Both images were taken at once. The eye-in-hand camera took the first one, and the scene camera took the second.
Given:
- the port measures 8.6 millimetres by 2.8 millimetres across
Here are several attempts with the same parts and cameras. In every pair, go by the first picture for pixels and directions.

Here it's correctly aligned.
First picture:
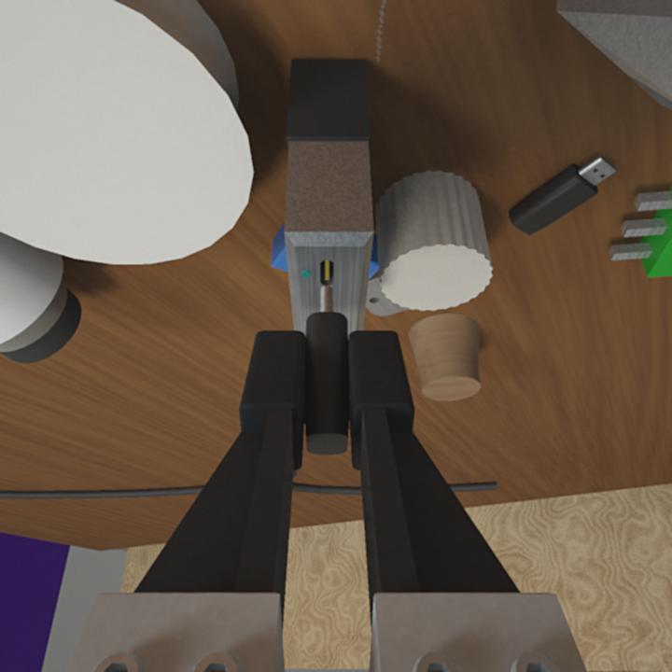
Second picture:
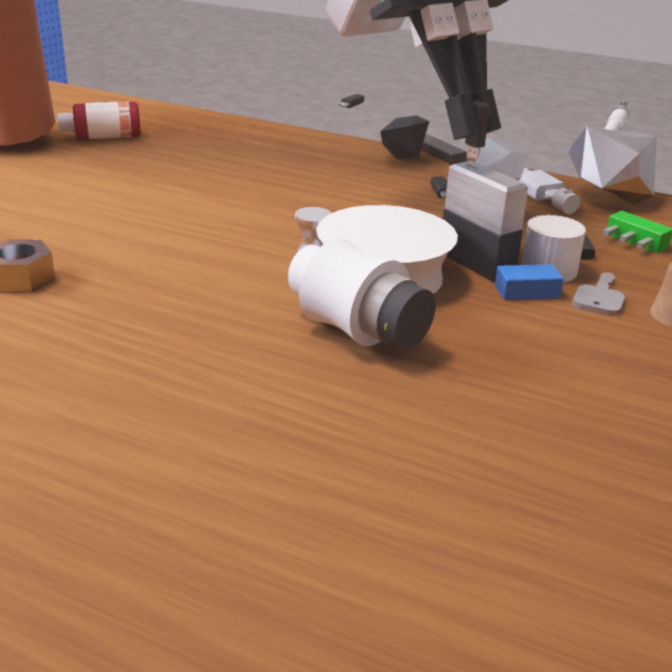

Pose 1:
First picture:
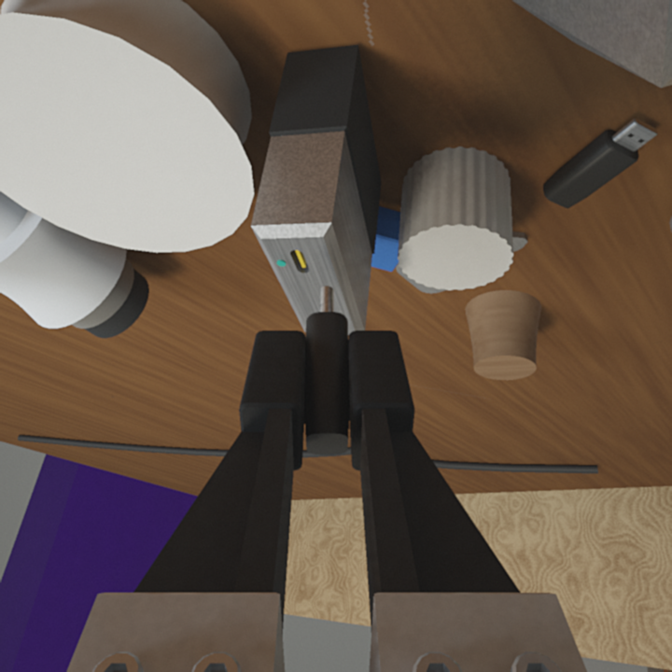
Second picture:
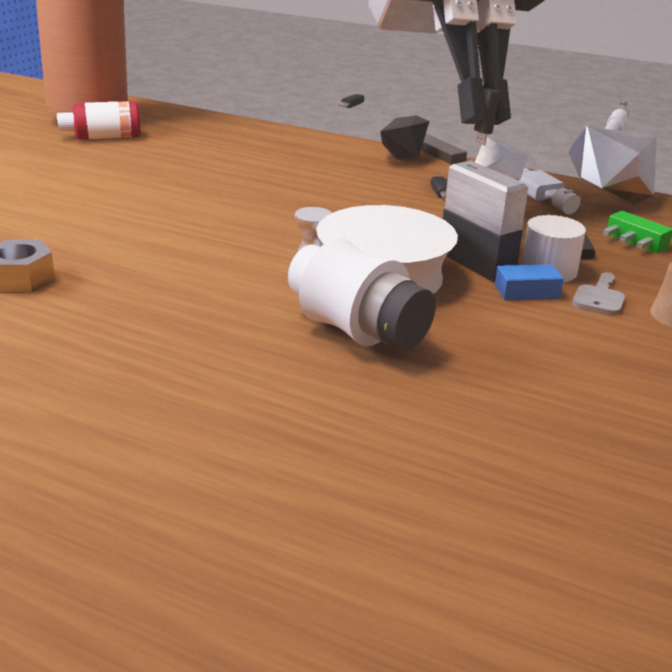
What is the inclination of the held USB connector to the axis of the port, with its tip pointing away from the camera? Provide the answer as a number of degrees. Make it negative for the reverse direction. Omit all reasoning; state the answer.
+5
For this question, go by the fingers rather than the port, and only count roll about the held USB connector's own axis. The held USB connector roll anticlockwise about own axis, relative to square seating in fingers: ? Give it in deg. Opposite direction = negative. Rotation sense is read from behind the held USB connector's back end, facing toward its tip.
0
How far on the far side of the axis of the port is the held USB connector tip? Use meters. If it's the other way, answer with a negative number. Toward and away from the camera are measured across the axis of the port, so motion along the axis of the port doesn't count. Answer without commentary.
-0.006
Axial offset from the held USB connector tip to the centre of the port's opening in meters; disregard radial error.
0.011 m

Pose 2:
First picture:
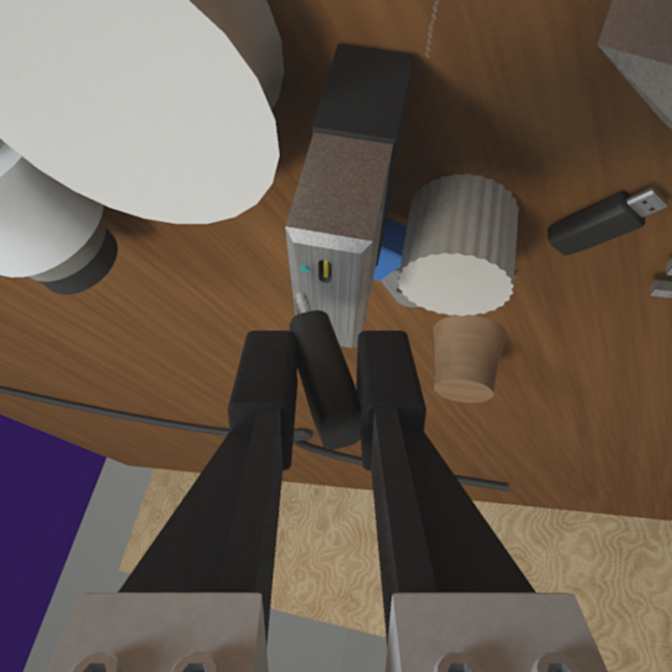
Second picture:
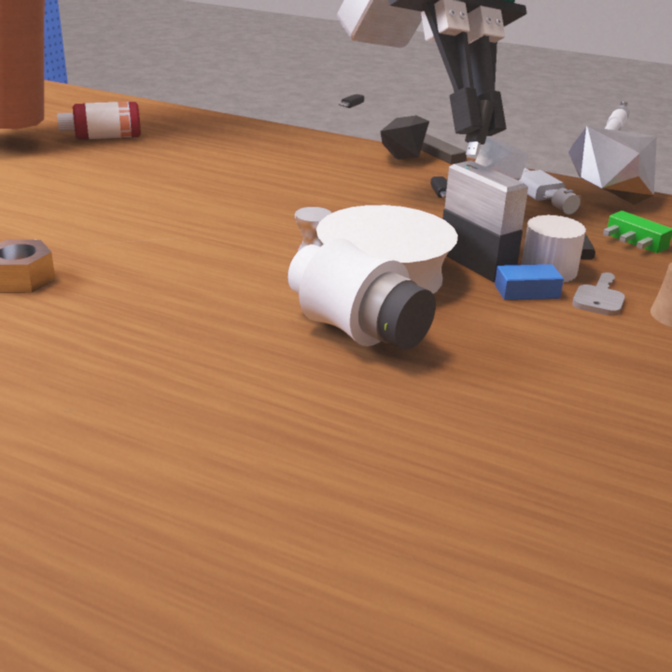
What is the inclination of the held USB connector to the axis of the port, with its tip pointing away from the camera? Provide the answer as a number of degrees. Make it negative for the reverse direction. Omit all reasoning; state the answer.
+21
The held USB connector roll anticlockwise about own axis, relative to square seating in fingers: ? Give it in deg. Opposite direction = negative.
+1
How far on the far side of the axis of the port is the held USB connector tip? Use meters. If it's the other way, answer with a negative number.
+0.002
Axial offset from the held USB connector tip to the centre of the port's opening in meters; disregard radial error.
0.008 m

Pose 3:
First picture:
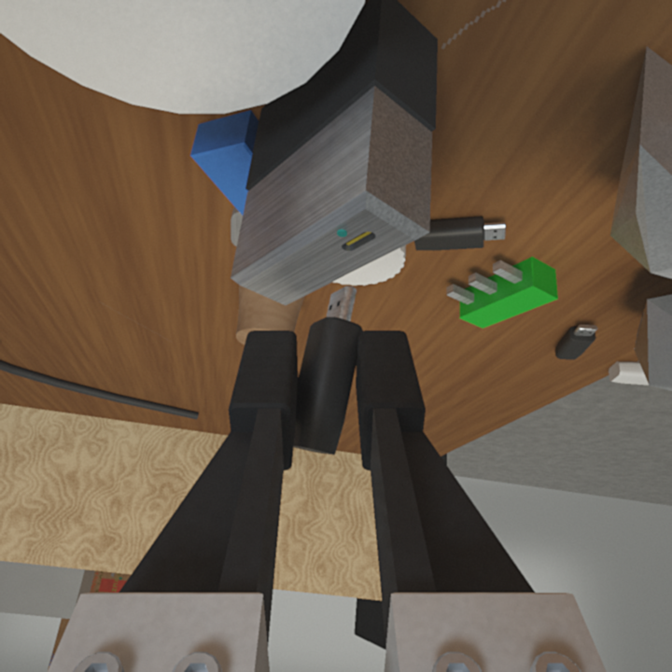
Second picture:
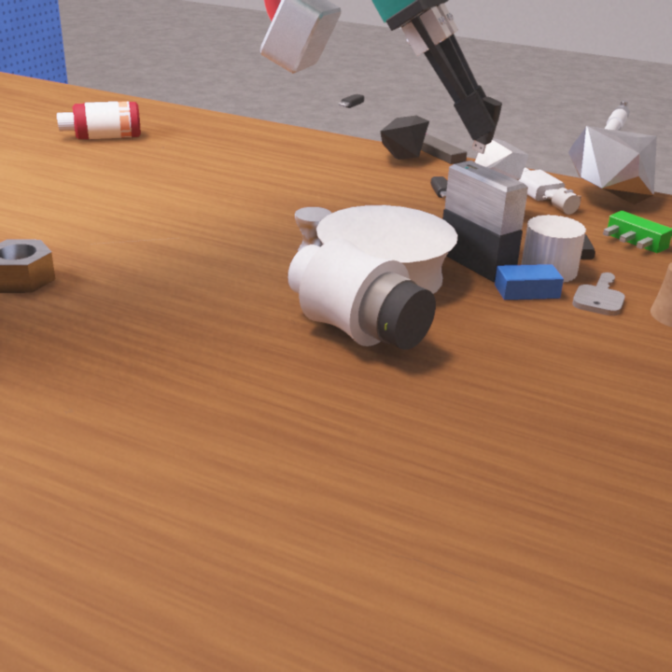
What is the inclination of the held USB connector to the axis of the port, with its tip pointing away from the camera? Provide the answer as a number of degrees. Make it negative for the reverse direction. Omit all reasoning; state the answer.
-9
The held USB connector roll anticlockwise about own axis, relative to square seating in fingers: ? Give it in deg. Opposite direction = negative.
-24
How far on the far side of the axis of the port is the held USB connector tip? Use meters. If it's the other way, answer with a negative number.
+0.002
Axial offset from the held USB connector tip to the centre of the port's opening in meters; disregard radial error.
0.010 m
